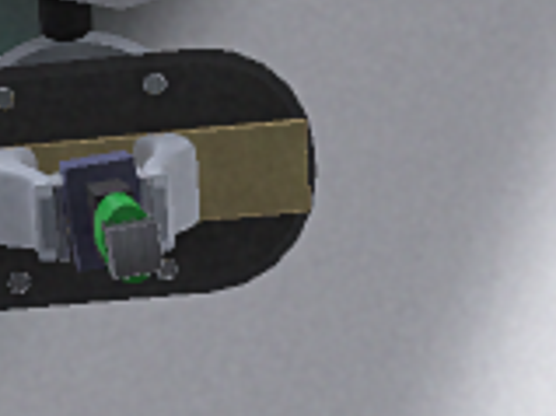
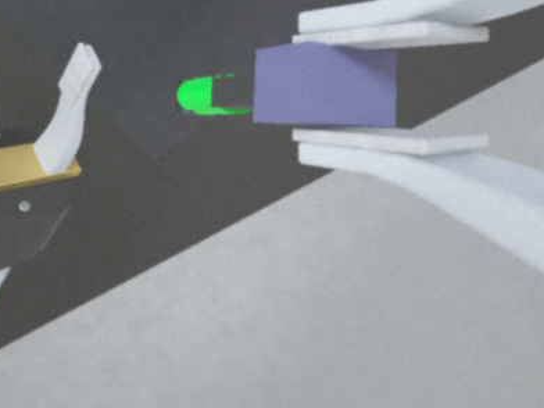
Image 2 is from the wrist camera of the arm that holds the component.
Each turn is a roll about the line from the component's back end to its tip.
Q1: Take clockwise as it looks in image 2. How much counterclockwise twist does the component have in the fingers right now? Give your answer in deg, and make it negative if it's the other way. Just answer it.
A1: -4.2

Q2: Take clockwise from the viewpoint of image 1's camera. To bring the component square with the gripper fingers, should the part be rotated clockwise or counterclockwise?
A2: clockwise
